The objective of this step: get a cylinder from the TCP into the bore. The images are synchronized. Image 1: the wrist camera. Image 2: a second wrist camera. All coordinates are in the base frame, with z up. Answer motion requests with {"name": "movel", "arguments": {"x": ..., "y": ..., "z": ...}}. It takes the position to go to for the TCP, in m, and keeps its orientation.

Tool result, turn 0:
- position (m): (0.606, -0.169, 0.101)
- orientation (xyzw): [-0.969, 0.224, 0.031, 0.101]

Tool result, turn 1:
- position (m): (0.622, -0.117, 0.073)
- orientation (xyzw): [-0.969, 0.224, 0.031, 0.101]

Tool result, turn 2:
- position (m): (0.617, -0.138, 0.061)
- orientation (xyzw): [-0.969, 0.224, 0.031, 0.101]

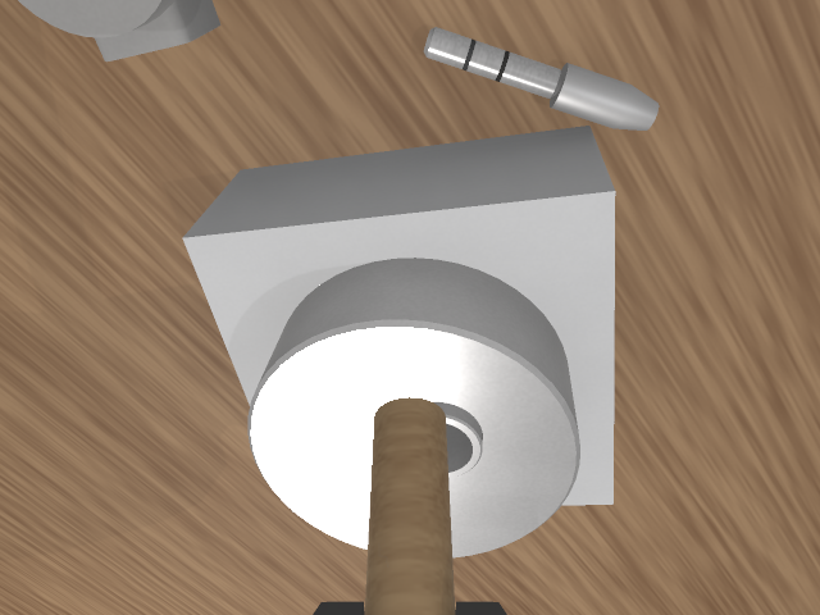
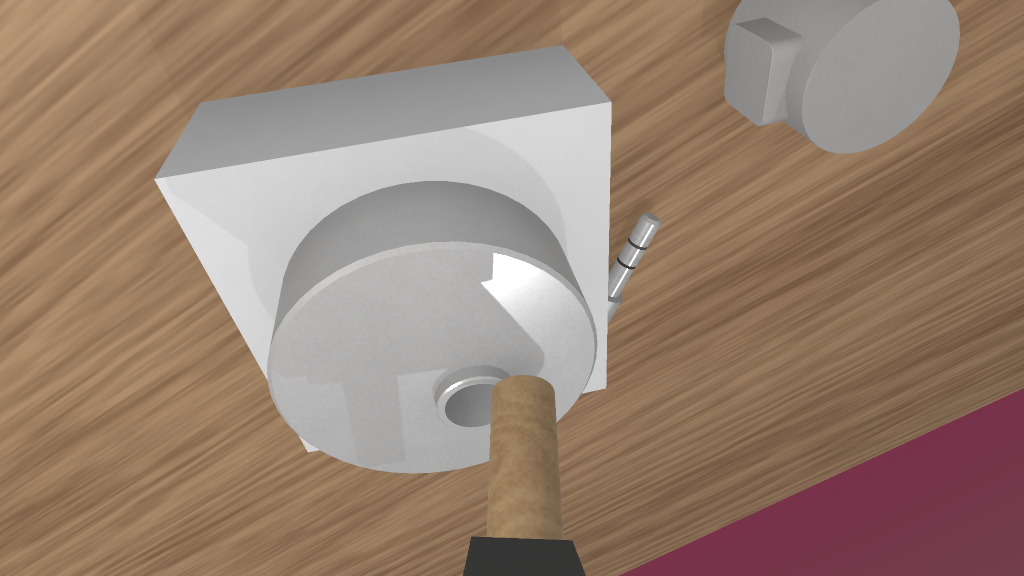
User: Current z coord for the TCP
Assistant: 0.061
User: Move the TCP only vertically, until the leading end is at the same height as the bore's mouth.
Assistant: {"name": "movel", "arguments": {"x": 0.617, "y": -0.138, "z": 0.059}}
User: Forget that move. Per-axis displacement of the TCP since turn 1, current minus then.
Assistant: (-0.005, -0.021, -0.012)
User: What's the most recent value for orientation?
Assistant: [-0.969, 0.224, 0.031, 0.101]
